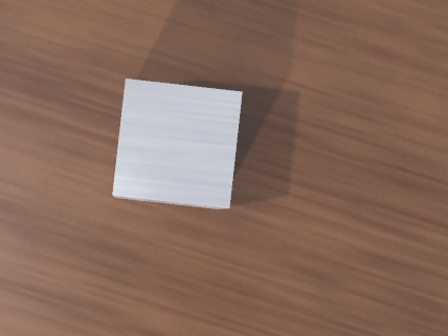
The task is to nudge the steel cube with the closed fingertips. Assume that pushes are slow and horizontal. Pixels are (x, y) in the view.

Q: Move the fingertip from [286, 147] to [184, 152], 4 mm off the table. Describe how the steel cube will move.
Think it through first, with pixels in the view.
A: In the view, it goes mostly left.
The center of mass is at [174, 148].
The push's line passes through the center of mass.
Pushing left, through the center of mass, slides it with almost no turn.
Answer: It slides along with almost no turn.
